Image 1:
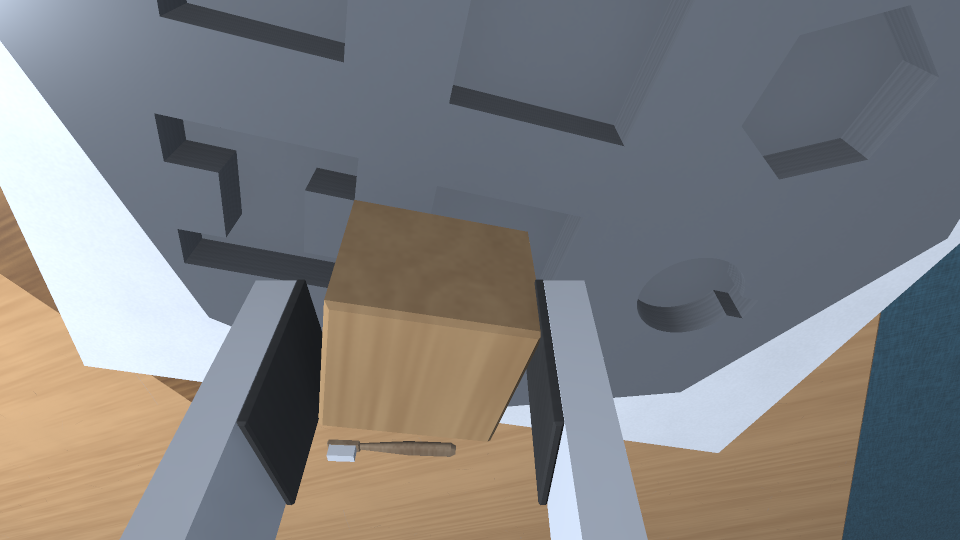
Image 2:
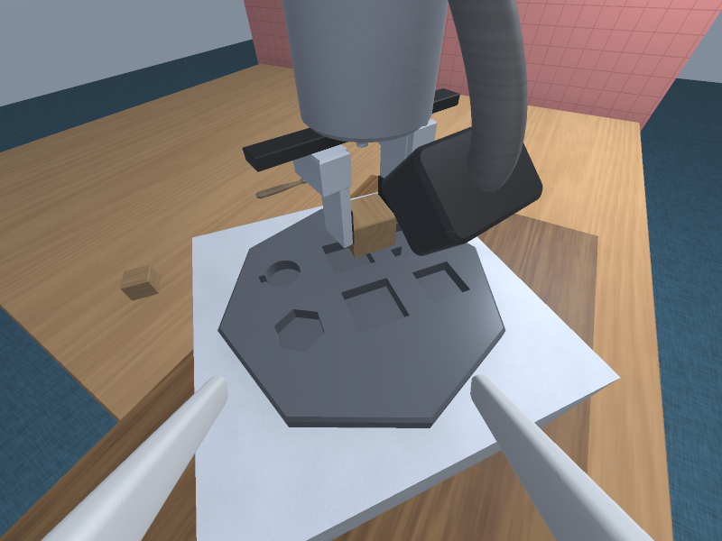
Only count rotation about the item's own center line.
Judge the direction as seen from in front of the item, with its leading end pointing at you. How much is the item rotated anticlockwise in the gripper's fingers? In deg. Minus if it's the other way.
14
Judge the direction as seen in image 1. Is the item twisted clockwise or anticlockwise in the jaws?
clockwise
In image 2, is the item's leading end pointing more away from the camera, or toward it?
away
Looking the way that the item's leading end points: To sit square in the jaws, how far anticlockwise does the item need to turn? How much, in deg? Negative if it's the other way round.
14
